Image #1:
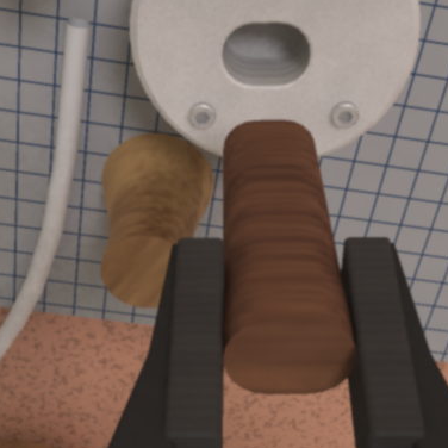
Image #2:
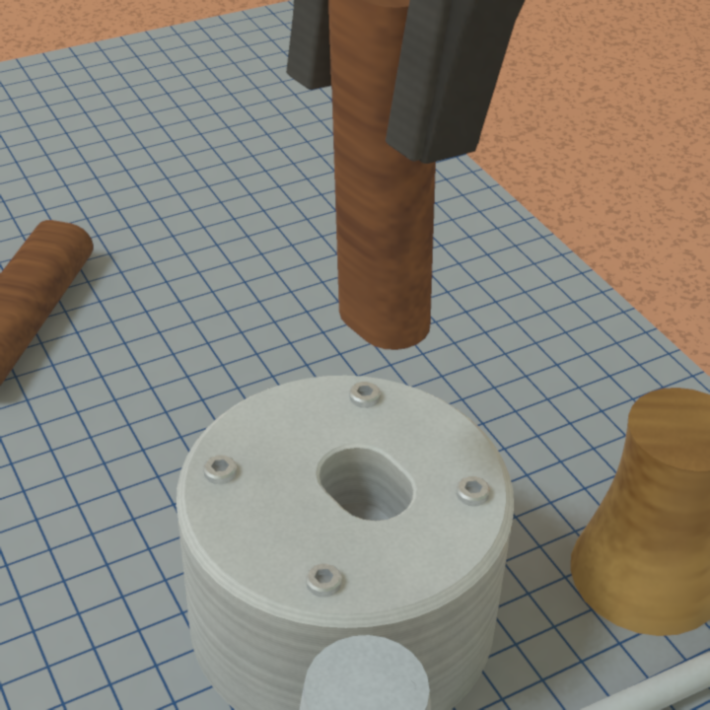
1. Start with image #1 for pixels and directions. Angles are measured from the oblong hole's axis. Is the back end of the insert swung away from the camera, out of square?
No
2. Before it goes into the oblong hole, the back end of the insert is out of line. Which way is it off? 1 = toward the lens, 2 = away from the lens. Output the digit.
1
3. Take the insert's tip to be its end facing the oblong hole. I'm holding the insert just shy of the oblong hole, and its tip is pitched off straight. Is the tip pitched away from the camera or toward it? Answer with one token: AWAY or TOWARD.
AWAY
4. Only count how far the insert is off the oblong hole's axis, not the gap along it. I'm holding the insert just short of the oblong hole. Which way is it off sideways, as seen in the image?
Left.
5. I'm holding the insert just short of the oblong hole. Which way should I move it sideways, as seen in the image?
Right.
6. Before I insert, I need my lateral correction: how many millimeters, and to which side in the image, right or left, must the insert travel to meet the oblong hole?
0.7 mm, right
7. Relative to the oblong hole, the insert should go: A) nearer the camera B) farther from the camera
A
